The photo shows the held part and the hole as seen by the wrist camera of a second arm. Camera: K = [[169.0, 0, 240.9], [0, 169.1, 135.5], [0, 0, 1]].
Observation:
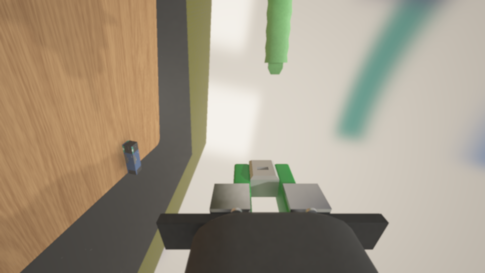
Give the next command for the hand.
Turn the held part 13 degrees counterclockwise, as seen from its rear end. Shift the held part 3.4 mm left and 2.7 mm away from the camera. Then push it straight in.
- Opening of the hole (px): [262, 168]
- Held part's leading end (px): [274, 74]
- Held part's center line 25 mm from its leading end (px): [278, 16]
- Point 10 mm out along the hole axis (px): [263, 155]
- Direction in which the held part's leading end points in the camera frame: [0.01, 0.92, 0.39]
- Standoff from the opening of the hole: 60.1 mm
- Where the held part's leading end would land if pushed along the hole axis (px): [267, 171]
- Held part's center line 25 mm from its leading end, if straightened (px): [279, 16]
